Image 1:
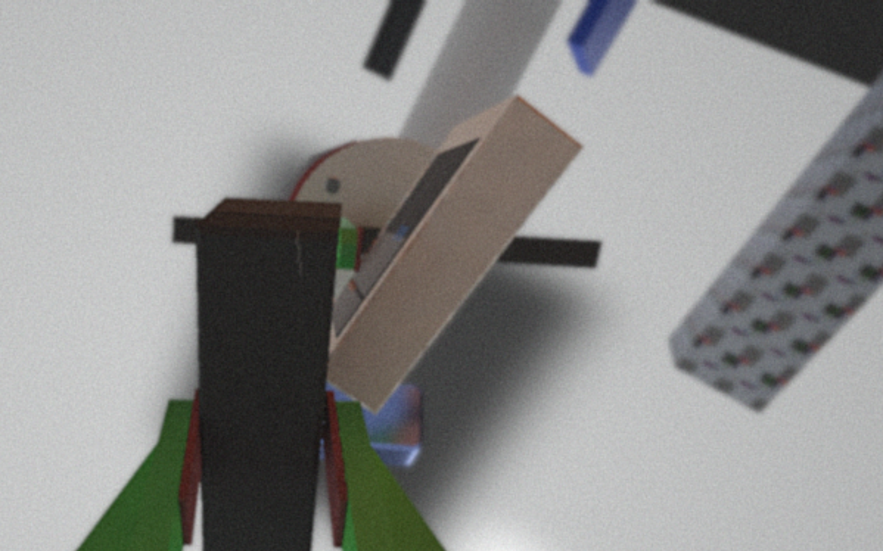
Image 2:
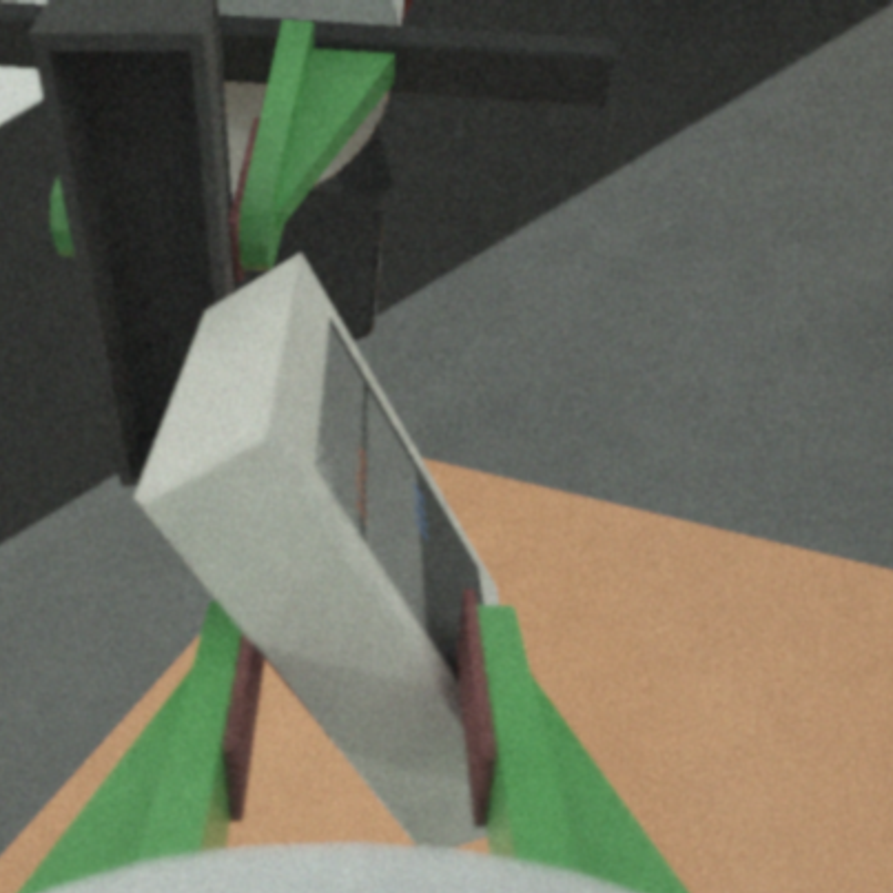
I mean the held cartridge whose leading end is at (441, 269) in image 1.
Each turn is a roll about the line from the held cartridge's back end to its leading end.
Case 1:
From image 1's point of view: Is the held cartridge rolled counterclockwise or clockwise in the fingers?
clockwise
